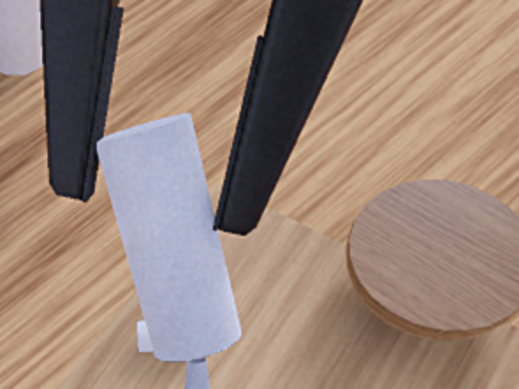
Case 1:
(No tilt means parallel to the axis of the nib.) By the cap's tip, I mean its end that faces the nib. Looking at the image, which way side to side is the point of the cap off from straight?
Right
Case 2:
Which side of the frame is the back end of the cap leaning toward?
Left
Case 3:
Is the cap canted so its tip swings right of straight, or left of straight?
Right
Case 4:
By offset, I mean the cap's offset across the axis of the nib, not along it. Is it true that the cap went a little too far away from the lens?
Yes
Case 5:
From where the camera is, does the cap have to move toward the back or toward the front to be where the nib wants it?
front
